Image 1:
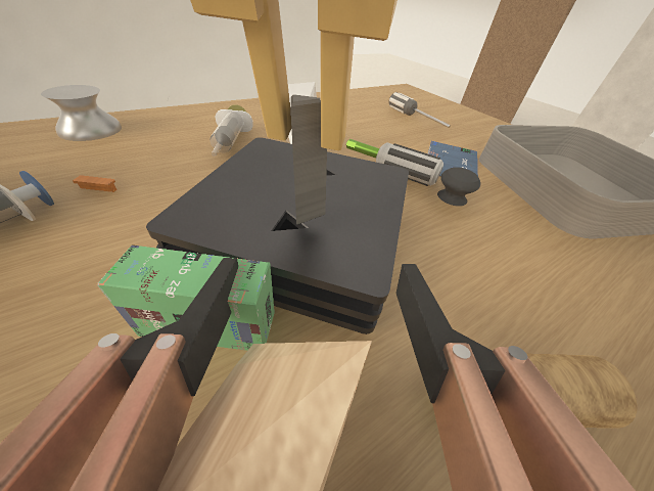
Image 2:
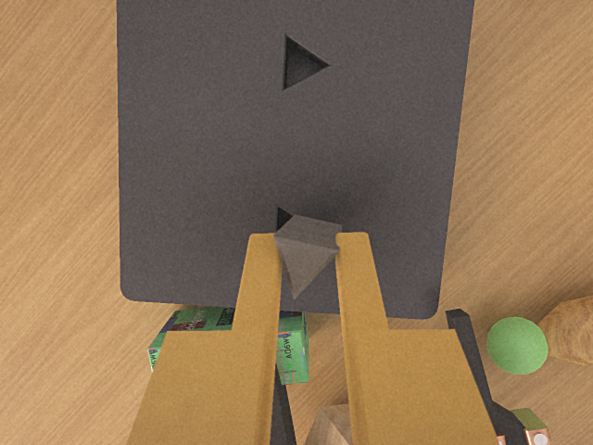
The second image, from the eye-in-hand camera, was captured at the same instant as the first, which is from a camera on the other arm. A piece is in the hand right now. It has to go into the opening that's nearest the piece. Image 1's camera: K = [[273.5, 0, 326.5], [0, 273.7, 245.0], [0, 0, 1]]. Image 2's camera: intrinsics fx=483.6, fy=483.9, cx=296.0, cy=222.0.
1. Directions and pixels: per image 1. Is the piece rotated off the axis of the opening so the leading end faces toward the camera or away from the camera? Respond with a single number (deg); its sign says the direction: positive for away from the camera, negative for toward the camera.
-5
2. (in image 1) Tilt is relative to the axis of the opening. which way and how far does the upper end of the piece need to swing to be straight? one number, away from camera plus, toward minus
-5°
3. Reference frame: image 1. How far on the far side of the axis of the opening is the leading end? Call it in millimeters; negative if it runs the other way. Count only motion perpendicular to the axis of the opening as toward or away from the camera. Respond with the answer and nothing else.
-2.2
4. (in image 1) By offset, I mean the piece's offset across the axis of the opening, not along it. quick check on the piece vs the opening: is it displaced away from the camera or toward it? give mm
toward the camera, 2.2 mm
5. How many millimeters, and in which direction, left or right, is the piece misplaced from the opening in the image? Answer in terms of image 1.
9.5 mm, right
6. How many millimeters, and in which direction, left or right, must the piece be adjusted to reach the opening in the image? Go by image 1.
9.5 mm, left
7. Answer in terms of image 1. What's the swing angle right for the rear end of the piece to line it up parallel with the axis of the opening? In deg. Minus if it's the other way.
3
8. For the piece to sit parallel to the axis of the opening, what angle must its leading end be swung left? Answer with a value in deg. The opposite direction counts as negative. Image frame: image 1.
3
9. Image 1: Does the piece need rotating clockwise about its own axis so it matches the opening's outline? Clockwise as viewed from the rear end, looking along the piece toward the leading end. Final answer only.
Yes
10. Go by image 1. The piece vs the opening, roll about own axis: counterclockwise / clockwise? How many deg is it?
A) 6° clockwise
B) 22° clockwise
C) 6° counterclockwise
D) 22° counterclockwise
D
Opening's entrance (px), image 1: [288, 222]
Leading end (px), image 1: [306, 216]
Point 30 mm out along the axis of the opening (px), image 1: [287, 173]
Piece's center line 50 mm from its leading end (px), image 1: [303, 116]
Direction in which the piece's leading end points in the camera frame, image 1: [-0.03, 0.78, 0.63]
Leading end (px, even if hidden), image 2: [315, 232]
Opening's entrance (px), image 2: [290, 231]
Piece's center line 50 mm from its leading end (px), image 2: [304, 258]
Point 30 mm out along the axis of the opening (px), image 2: [286, 250]
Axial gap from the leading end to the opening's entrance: 6.1 mm
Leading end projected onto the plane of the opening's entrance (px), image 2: [315, 229]
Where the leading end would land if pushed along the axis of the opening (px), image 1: [305, 225]
